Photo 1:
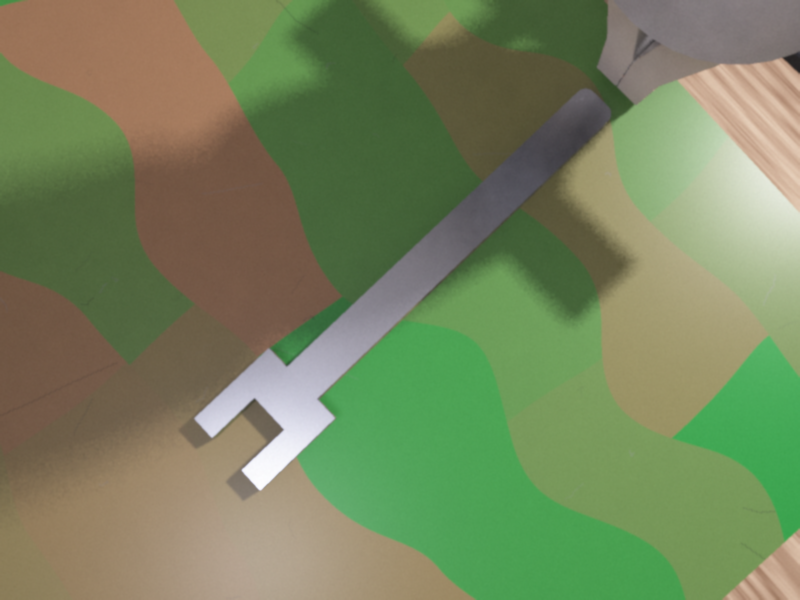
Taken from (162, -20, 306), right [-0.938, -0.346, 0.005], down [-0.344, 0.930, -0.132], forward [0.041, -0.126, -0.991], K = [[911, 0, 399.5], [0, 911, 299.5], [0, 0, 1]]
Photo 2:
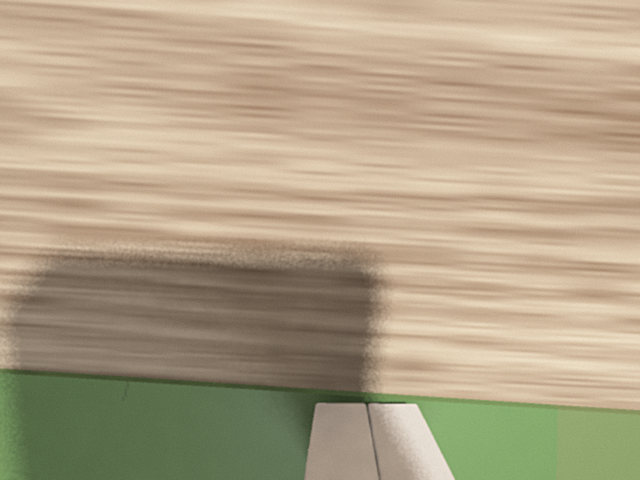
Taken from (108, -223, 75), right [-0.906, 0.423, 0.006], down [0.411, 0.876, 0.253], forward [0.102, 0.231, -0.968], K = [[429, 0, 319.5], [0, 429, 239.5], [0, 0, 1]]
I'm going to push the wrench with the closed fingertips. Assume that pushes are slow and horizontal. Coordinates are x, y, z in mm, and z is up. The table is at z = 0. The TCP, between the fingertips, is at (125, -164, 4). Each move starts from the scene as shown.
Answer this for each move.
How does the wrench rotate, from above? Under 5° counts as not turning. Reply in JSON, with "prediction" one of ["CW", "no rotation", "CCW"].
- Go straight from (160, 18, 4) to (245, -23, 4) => {"prediction": "CW"}
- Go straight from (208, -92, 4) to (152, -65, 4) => {"prediction": "CW"}
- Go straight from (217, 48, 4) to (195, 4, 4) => {"prediction": "no rotation"}
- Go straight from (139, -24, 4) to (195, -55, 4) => {"prediction": "CW"}
